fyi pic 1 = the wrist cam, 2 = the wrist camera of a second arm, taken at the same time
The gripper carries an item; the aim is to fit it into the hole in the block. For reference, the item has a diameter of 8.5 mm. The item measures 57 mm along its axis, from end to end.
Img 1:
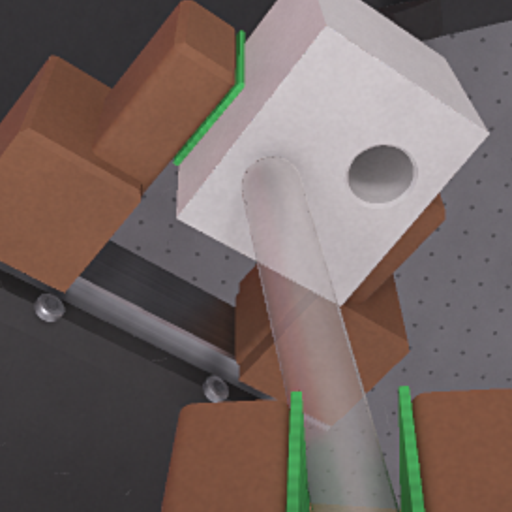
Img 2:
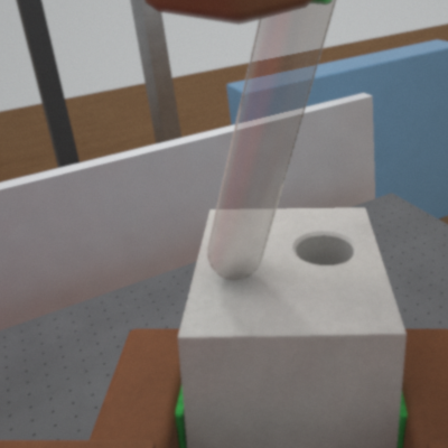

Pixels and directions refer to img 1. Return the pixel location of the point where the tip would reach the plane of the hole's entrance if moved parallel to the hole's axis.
(266,164)
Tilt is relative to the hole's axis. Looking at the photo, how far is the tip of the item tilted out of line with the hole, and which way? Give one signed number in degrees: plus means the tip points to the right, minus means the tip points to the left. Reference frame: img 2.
-14°
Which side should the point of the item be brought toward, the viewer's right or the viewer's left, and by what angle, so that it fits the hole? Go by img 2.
The viewer's right, 14°
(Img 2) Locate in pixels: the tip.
(230,272)
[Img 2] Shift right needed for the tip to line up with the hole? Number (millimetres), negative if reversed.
+15.5
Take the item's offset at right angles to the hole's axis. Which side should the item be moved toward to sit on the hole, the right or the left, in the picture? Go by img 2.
right
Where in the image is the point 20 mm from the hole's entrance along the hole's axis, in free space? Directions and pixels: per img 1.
(409,258)
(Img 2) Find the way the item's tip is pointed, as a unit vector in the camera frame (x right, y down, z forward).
[-0.24, 0.87, 0.44]
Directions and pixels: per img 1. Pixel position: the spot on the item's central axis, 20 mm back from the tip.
(294,276)
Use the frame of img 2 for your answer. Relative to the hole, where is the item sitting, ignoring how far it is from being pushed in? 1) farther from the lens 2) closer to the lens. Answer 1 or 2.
2
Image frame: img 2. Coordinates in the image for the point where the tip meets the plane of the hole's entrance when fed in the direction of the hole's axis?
(230,274)
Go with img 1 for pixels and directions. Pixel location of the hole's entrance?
(381,176)
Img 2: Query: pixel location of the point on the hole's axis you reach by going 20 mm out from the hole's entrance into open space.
(327,137)
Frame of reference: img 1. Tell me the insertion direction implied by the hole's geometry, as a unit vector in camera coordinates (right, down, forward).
[-0.14, -0.39, 0.91]
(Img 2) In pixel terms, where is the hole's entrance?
(324,247)
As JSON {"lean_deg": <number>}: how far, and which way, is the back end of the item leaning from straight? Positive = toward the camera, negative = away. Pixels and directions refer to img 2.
{"lean_deg": 8}
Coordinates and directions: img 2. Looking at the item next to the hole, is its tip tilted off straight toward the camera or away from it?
Its tip is tilted off away from the camera.
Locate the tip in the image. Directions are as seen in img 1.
(266,166)
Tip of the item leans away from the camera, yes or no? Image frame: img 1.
No
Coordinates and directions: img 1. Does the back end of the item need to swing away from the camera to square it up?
No
